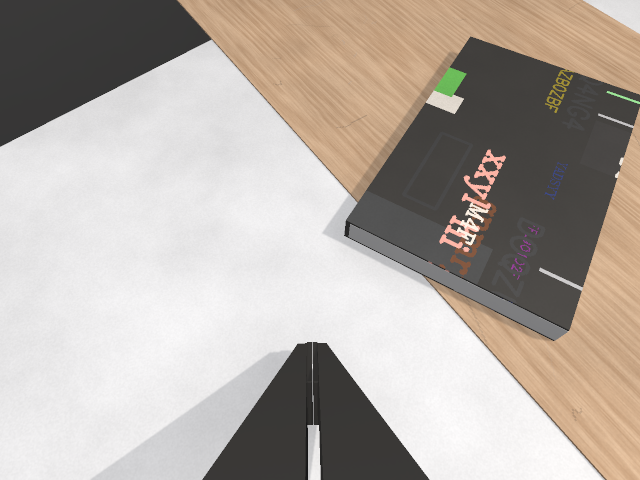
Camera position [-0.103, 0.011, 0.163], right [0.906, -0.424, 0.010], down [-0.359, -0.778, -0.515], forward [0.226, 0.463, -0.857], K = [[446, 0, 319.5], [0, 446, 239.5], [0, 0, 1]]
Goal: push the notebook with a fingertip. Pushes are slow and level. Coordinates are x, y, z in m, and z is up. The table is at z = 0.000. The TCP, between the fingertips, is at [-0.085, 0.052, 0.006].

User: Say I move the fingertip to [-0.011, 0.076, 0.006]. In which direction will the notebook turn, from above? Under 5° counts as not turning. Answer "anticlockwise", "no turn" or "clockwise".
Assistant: no turn
